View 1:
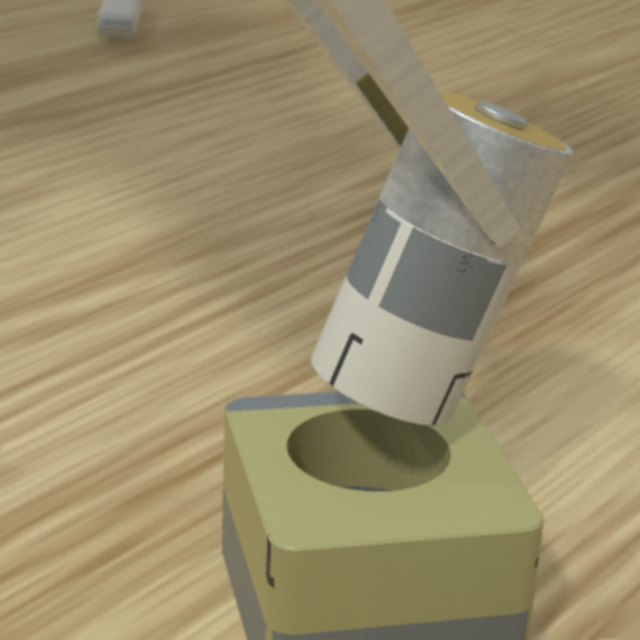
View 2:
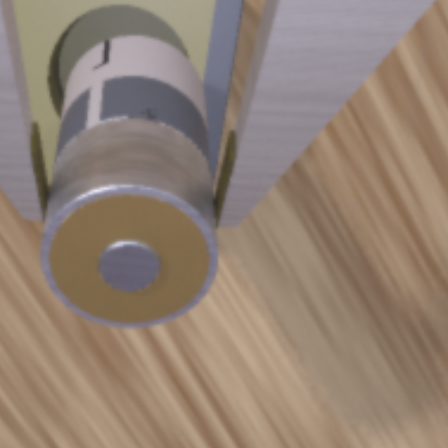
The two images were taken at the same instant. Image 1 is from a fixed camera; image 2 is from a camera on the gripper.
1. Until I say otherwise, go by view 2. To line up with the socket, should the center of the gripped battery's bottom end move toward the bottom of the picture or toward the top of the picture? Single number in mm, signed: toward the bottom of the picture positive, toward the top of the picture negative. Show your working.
Tip at (135, 101), socket at (120, 80)
Gap along the axis ≈ 9.7 mm
Pushed straight in, it lands at (135, 95)
Its miss has a component of 14.8 px toward the bottom of the picture
Scale that way ≈ 5.22 px/mm
Offset = 14.8 / 5.22 = 2.8 mm
Final answer: -2.8

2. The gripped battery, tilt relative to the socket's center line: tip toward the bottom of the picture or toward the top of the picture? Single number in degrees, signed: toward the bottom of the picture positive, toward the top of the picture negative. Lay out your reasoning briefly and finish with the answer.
Tip at (135, 101)
50 mm back along its center line: (129, 262)
If it were straight, that would be at (129, 144)
The difference has a component of 122.8 px toward the bottom of the picture
At about 6.97 px/mm, that's 122.8 / 6.97 = 17.6 mm
Its rear end leans asin(17.6 / 50) = 21° that way, so its tip points toward the top of the picture
Final answer: -21

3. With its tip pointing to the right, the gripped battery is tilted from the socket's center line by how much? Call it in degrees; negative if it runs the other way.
0
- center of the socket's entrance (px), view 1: (368, 448)
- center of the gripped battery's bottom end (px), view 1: (380, 388)
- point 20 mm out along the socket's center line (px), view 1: (375, 343)
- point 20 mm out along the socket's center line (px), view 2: (116, 91)
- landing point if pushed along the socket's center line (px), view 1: (377, 437)

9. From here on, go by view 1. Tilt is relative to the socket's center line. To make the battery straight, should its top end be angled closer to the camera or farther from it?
It should be angled closer to the camera.

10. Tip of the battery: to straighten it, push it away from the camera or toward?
Away
